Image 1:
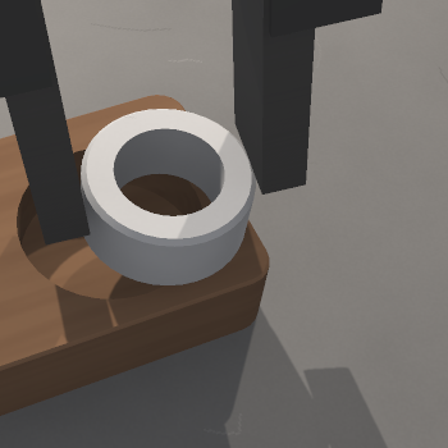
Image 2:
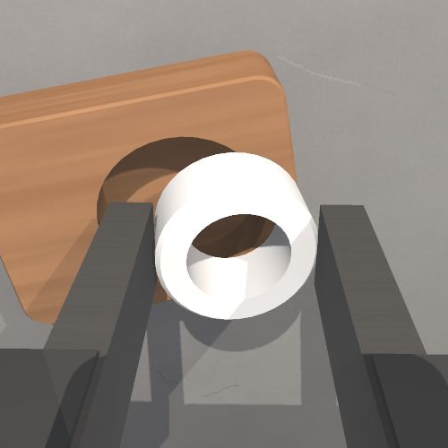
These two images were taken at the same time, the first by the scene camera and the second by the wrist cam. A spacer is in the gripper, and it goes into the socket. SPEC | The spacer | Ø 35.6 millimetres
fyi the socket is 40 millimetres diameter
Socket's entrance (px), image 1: [110, 219]
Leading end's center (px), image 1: [162, 215]
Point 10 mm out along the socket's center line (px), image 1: [111, 190]
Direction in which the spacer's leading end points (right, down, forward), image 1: [-0.07, 0.58, 0.81]
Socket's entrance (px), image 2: [183, 213]
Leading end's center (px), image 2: [230, 219]
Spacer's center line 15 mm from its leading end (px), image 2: [239, 258]
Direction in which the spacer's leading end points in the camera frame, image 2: [-0.14, -0.41, 0.90]
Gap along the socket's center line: 0.8 mm
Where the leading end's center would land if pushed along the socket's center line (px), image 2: [229, 217]
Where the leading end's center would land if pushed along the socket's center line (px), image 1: [162, 217]

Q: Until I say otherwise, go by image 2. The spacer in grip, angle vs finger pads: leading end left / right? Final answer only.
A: Left

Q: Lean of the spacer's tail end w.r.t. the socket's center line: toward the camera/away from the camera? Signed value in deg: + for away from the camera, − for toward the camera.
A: 0

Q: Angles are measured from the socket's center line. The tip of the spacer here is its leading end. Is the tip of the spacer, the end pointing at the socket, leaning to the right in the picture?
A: No

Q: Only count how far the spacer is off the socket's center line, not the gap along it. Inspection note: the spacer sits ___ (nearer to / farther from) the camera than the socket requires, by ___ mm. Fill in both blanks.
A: Farther from, 2.6 mm

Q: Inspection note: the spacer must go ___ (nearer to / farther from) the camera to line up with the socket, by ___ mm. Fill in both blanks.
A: Nearer to, 2.6 mm

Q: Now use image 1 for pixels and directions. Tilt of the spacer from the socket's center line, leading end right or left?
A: Left
